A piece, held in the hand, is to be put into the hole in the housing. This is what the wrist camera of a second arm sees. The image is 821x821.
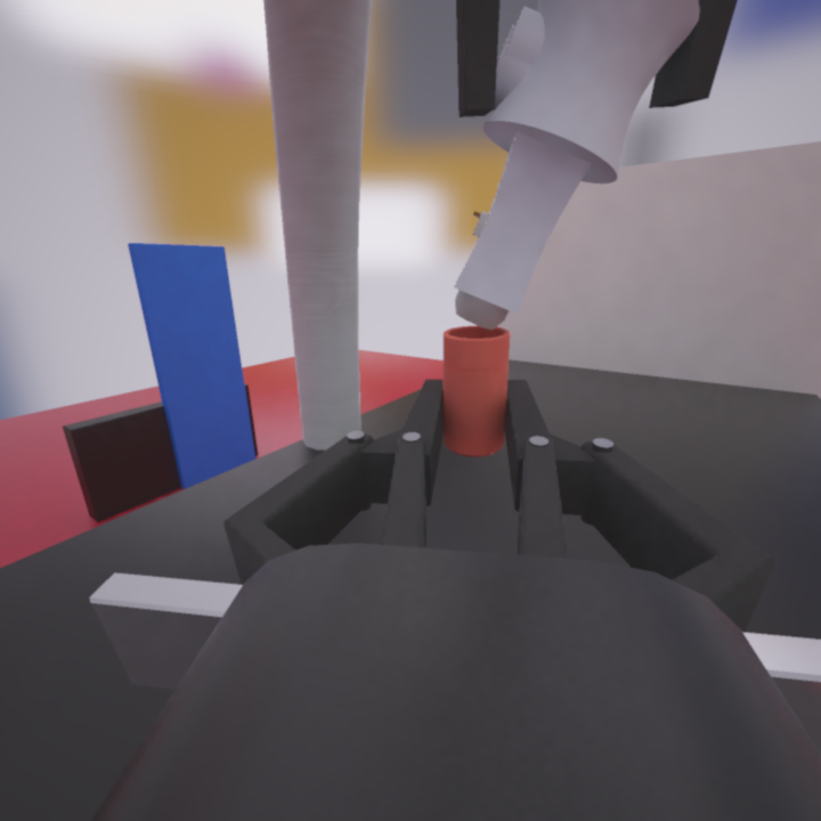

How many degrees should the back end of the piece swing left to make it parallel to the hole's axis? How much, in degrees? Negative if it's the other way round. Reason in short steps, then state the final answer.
Leading end at (474, 320)
50 mm back along its center line: (546, 158)
If it were straight, that would be at (478, 146)
The difference has a component of 69.8 px right
At about 3.57 px/mm, that's 69.8 / 3.57 = 19.6 mm
Its back end leans asin(19.6 / 50) = 23° that way, so its leading end points left
Answer: 23

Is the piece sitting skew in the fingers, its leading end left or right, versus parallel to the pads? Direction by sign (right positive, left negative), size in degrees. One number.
-23

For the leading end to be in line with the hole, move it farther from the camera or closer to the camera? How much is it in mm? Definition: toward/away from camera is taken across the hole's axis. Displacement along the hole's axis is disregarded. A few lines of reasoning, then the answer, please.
Leading end at (474, 320), hole at (476, 331)
Gap along the axis ≈ 3.0 mm
Pushed straight in, it lands at (474, 329)
Its miss has a component of 2.1 px farther from the camera
Scale that way ≈ 0.64 px/mm
Offset = 2.1 / 0.64 = 3.3 mm
Answer: 3.3 mm closer
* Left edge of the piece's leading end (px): (455, 312)
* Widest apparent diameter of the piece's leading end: 42 px
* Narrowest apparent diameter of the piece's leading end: 6 px
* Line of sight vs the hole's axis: 78°
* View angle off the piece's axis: 82°
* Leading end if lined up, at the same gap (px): (476, 322)
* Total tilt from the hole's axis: 23°
